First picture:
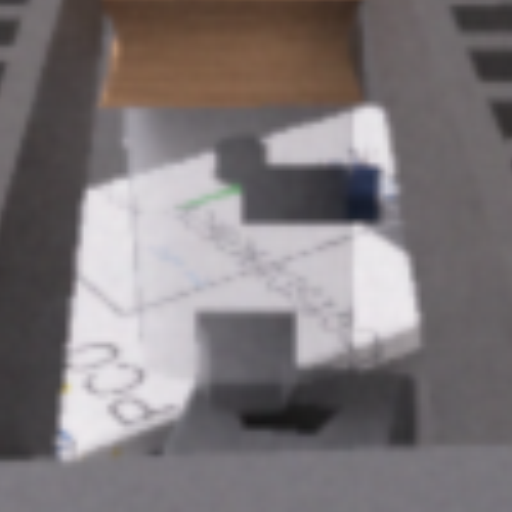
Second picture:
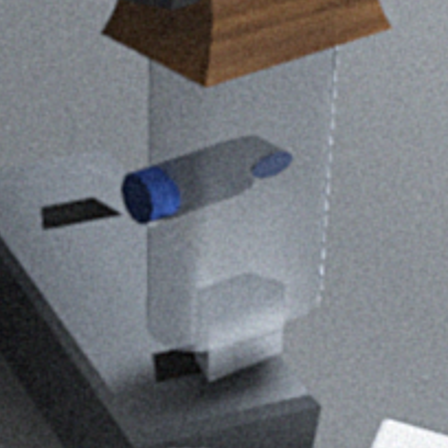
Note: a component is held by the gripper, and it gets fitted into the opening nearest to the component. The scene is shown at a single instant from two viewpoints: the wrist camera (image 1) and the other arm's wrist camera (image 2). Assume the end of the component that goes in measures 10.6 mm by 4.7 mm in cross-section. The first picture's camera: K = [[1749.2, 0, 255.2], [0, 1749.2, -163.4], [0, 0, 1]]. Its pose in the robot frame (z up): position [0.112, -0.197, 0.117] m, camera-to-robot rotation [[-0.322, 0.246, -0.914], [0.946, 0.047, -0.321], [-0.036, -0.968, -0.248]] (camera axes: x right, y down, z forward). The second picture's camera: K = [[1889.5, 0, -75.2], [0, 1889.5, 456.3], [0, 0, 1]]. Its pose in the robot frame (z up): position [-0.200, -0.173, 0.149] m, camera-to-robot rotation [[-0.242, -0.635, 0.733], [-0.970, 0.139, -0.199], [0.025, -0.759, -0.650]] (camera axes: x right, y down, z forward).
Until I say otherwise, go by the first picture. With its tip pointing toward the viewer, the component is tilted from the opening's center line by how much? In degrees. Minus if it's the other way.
-7.6

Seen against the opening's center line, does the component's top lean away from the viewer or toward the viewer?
toward

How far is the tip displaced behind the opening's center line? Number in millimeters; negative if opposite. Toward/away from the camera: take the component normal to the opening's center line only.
3.0

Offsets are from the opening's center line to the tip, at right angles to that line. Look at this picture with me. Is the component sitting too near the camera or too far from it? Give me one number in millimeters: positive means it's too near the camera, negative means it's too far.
-3.0 mm

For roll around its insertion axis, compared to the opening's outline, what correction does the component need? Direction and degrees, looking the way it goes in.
Clockwise 10.1°

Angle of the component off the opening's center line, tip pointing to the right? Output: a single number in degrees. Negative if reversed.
-0.7

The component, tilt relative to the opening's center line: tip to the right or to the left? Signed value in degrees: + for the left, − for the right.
0.7

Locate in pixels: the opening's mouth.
(283, 417)

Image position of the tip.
(247, 397)

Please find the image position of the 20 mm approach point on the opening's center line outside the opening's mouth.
(276, 240)

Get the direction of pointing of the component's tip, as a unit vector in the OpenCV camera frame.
[0.02, 0.93, 0.37]

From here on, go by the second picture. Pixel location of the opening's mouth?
(190, 360)

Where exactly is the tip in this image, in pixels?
(232, 359)

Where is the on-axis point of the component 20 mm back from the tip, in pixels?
(238, 205)

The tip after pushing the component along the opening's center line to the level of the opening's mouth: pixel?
(231, 363)

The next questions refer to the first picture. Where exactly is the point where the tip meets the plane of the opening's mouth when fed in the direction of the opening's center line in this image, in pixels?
(247, 402)
